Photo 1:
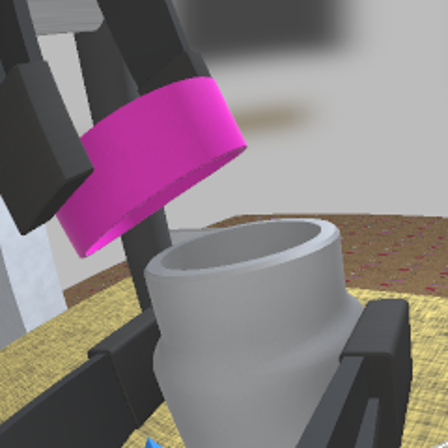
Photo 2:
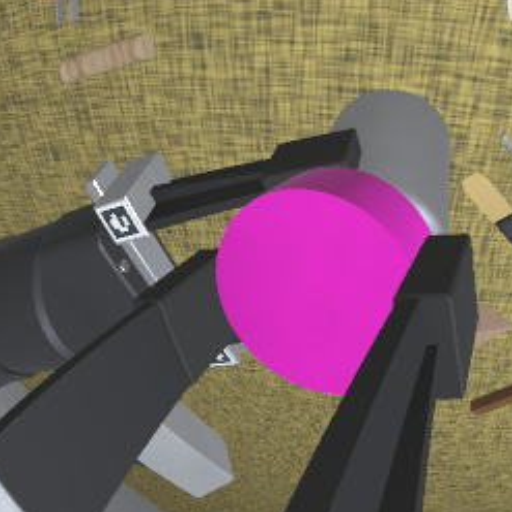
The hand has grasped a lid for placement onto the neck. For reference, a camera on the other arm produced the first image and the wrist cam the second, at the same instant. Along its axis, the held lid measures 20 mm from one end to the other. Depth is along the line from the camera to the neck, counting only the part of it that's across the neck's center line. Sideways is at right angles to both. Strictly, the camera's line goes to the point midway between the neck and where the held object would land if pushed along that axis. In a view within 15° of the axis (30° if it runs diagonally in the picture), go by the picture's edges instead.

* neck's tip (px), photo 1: (240, 241)
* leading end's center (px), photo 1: (162, 200)
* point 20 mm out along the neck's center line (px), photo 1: (228, 154)
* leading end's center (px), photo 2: (342, 265)
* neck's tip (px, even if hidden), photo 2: (358, 295)
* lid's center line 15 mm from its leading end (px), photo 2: (319, 292)
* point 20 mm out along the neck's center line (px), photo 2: (349, 348)
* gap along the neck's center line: 1.18 cm
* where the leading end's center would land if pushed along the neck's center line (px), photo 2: (349, 235)
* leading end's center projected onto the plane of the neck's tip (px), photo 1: (171, 244)
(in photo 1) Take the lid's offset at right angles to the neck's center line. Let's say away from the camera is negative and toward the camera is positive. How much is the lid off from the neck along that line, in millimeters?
-17.3 mm
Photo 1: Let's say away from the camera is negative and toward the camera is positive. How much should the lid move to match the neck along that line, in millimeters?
+17.3 mm
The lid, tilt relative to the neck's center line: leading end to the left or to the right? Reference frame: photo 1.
right
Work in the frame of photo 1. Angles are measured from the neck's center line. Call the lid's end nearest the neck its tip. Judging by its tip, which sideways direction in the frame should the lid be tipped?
Left
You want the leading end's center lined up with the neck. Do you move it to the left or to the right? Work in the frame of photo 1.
right
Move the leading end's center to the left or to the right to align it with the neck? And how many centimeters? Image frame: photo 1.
right, 1.72 cm
